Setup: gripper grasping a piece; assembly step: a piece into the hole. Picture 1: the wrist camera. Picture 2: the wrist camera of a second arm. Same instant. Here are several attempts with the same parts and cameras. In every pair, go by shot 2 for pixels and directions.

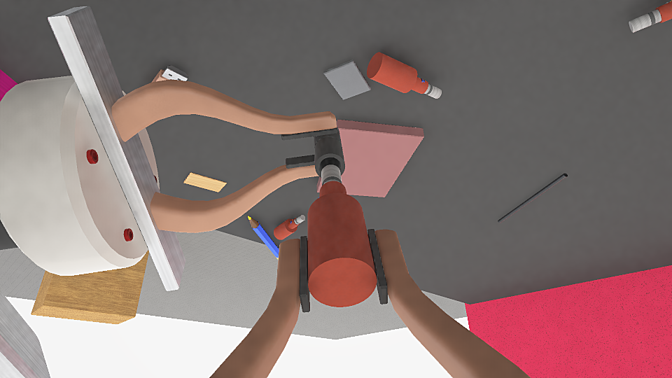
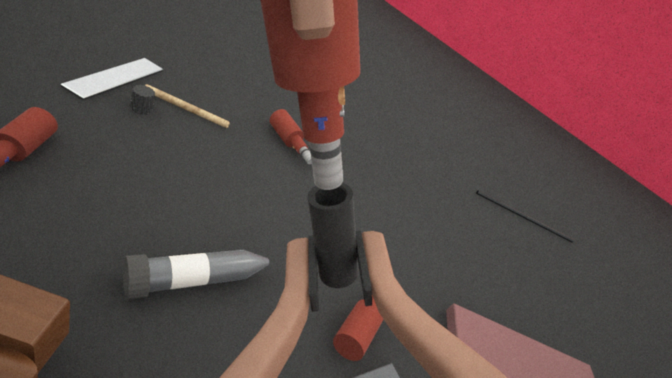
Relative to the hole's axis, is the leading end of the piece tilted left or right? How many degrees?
0 degrees
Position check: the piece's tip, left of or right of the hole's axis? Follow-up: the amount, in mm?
0 mm
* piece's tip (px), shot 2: (328, 181)
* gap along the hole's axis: 4 mm

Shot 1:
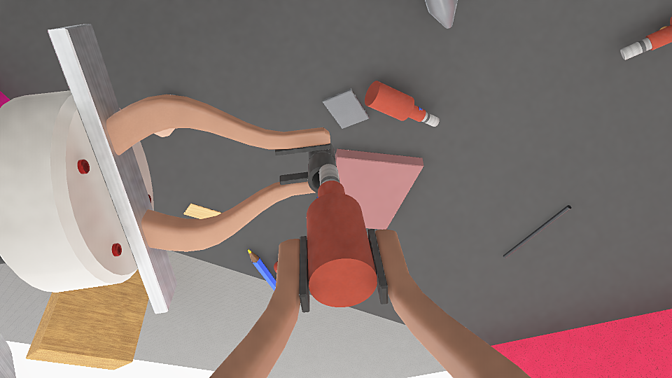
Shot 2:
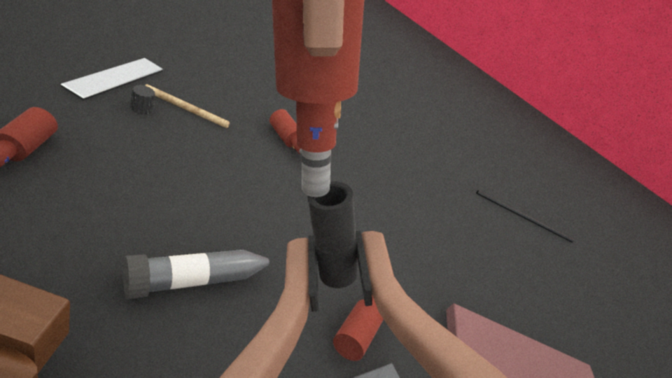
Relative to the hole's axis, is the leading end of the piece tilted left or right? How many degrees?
left, 7 degrees
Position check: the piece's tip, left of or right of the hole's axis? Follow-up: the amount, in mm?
left, 3 mm
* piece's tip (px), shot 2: (315, 188)
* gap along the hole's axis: 1 mm

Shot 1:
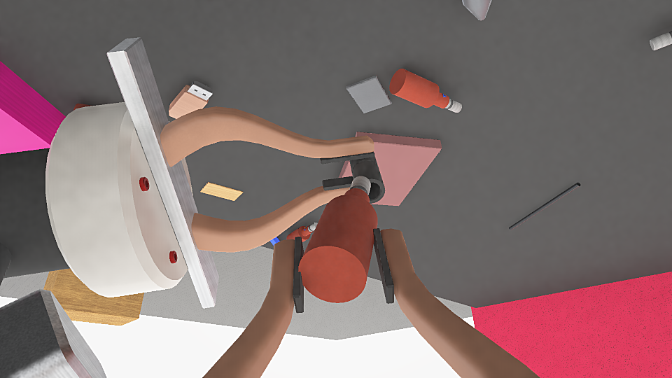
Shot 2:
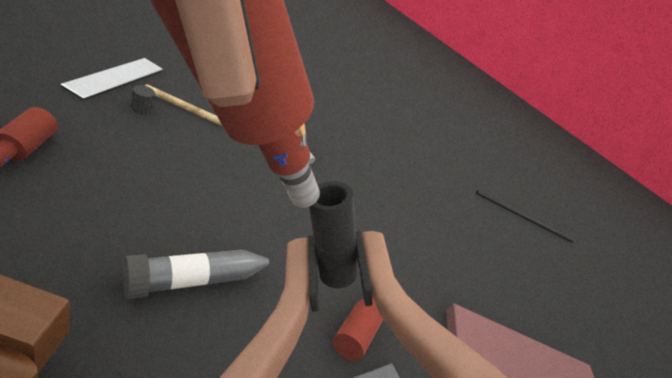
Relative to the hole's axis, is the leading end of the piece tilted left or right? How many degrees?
right, 9 degrees
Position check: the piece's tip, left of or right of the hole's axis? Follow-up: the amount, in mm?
left, 6 mm
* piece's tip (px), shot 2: (305, 195)
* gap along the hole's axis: 3 mm

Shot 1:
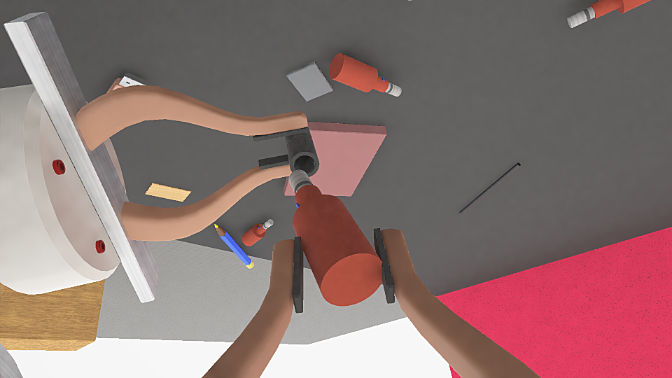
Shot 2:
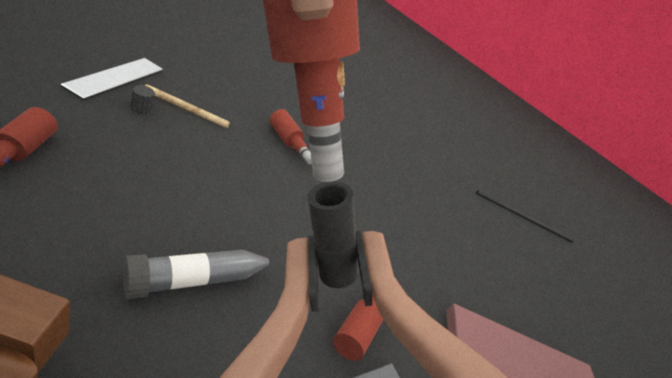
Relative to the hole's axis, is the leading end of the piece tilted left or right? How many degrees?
0 degrees
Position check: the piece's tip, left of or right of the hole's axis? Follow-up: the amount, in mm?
0 mm
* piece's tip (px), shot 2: (328, 174)
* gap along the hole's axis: 8 mm

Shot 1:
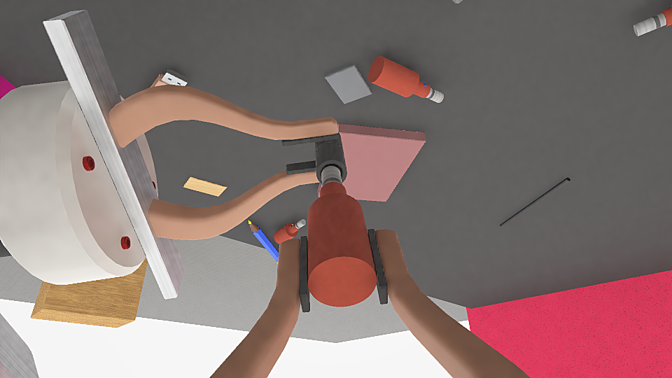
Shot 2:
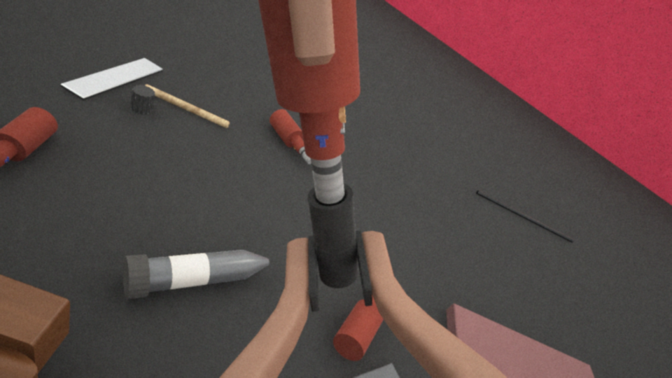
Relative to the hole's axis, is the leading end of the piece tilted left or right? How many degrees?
0 degrees
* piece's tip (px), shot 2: (330, 195)
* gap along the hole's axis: 0 mm

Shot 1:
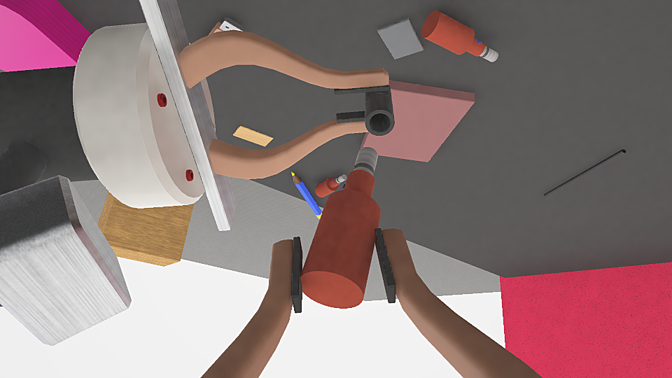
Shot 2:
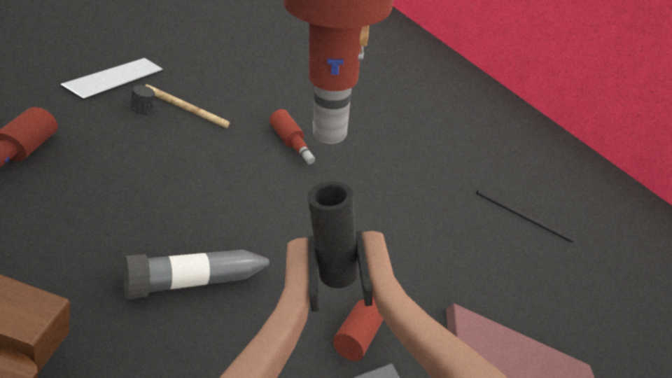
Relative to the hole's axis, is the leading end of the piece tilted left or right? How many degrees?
left, 7 degrees
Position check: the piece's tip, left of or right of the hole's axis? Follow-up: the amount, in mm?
right, 1 mm
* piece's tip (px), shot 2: (330, 133)
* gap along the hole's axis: 20 mm
